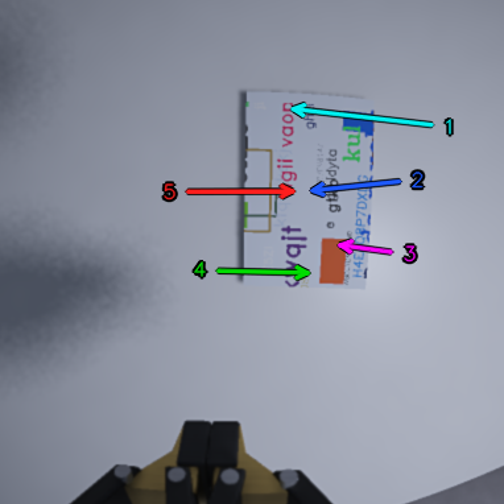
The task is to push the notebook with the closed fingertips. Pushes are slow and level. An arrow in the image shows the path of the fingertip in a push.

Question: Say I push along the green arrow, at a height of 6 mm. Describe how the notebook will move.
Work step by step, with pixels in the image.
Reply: The push goes from (218, 270) to (307, 272).
In the image, it goes mostly right.
The center of mass is at (308, 190).
The push's line passes below the center of mass.
Pushing right, below the center of mass, turns it counterclockwise.
Answer: It slides, and turns counterclockwise by about 30° (seen from above).
